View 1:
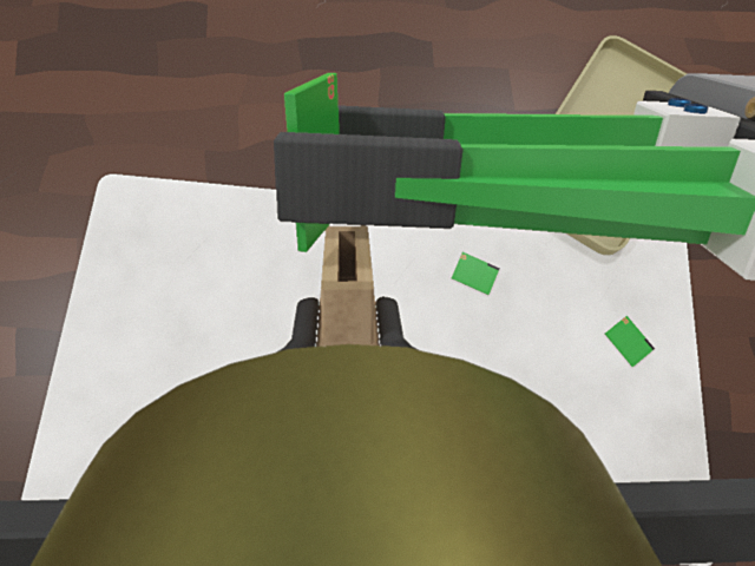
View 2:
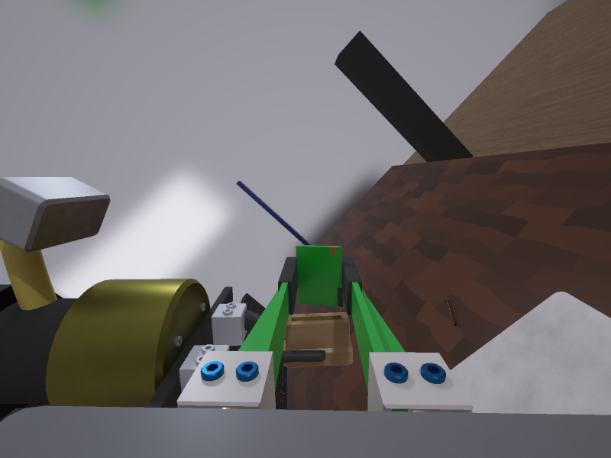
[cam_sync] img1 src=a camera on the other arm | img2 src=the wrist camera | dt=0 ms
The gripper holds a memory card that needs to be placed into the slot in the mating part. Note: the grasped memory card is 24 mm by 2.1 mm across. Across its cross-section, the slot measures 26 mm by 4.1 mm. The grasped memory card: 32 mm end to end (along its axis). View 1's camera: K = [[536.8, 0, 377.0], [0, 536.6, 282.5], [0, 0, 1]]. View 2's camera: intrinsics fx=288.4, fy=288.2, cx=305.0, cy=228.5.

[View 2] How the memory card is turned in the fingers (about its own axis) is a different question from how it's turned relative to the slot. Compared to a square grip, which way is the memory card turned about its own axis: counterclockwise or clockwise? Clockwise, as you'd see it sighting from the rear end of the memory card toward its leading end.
Clockwise

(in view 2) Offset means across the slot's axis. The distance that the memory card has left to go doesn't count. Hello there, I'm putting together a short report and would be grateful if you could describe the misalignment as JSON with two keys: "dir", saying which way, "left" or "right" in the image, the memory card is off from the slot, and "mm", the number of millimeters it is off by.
{"dir": "right", "mm": 3}

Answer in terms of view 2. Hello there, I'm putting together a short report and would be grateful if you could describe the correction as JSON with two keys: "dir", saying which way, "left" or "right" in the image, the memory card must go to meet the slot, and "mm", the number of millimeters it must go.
{"dir": "left", "mm": 3}

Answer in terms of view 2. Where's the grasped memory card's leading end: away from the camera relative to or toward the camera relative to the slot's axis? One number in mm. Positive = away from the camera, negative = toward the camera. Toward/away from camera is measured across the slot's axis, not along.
+6

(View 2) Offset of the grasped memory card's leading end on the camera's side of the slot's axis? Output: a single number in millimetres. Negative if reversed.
-6

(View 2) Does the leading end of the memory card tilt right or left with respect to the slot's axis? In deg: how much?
Right, 1°

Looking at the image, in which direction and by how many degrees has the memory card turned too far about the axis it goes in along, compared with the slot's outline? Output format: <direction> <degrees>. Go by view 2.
clockwise 18

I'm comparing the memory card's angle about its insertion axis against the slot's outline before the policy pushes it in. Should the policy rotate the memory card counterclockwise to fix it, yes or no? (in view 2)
Yes.
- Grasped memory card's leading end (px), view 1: (321, 229)
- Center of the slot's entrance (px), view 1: (347, 254)
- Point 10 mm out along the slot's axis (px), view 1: (346, 213)
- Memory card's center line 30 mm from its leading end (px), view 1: (313, 92)
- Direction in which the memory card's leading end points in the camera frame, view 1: [0.00, 0.87, 0.50]
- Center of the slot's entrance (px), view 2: (316, 318)
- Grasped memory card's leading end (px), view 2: (320, 304)
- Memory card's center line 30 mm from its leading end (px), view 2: (318, 249)
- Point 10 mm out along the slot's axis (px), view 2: (315, 300)
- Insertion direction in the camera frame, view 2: [0.04, 0.98, 0.19]
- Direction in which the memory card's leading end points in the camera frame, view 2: [0.05, 0.98, 0.17]
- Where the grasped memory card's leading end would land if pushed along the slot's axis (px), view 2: (321, 312)
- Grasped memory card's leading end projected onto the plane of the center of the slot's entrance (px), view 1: (322, 248)
